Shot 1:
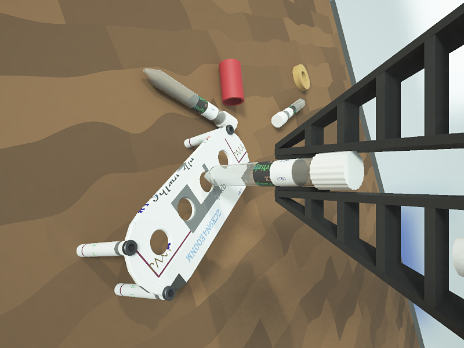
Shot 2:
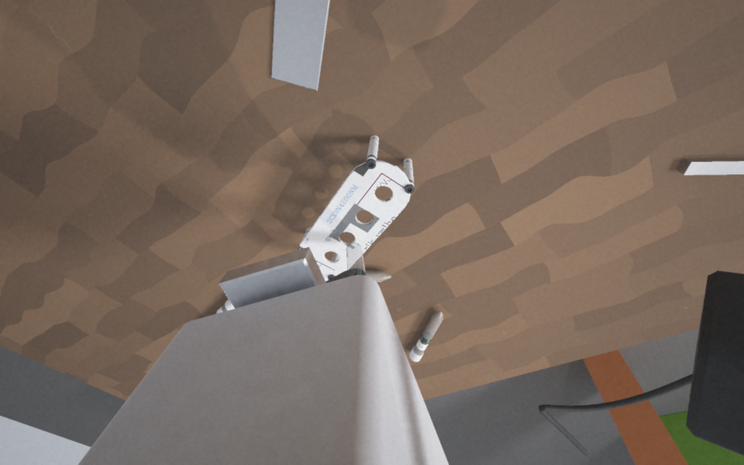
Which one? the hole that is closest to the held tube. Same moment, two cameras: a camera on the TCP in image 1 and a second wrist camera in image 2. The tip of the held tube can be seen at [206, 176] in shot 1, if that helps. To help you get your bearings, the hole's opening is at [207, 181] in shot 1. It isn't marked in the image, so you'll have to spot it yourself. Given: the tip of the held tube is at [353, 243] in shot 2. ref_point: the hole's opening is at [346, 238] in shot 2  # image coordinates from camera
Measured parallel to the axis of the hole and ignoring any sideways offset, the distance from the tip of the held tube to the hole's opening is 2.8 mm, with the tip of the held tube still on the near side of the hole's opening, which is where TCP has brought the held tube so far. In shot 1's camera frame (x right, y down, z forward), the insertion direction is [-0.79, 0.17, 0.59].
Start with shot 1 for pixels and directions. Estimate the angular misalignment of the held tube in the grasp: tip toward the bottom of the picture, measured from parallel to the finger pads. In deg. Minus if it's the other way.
+1.6

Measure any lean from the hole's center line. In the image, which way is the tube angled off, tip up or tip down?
Tip up

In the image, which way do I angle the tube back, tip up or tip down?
Tip down

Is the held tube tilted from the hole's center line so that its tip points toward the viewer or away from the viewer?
away

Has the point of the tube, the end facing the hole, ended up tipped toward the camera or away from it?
Away from it

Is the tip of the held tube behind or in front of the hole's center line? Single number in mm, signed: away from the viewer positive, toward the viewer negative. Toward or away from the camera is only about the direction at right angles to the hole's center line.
-3

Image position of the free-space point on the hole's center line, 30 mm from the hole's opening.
[262, 170]

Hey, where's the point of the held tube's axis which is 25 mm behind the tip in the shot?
[243, 174]

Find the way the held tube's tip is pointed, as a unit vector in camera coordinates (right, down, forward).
[-0.65, 0.03, 0.76]

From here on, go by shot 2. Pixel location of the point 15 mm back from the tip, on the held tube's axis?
[354, 255]

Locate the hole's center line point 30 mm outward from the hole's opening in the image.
[339, 275]

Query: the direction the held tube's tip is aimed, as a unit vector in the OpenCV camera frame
[-0.10, -0.43, 0.90]

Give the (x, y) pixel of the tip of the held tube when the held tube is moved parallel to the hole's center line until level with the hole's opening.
[353, 240]

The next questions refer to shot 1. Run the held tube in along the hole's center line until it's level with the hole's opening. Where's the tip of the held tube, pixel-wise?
[201, 177]
